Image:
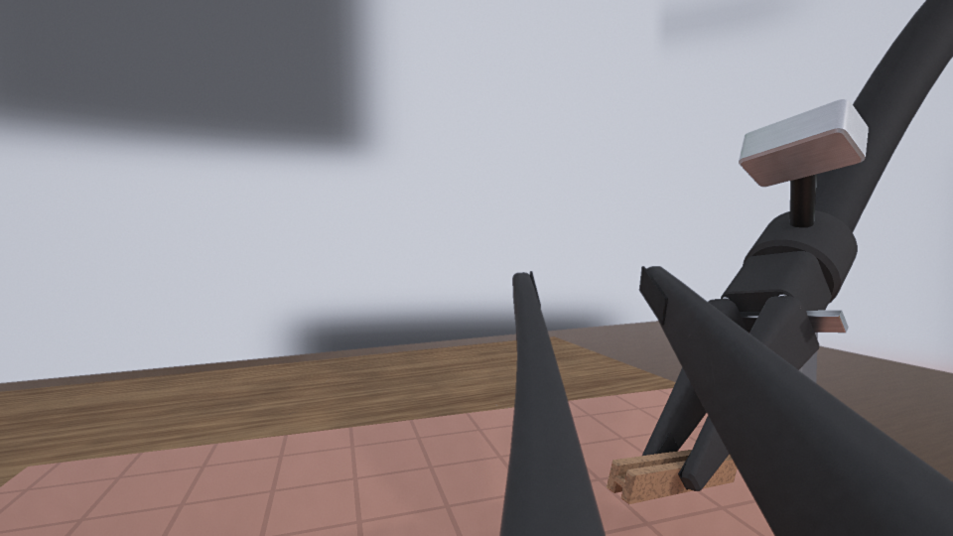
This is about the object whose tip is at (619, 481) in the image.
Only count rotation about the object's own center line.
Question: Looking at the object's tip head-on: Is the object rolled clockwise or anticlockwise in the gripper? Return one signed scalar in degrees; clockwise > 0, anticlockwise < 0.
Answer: 15
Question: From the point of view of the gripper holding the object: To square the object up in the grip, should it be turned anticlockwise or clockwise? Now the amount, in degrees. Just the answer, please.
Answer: 15 degrees clockwise
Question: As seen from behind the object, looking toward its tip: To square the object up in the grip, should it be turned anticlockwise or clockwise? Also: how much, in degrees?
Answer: 15 degrees clockwise
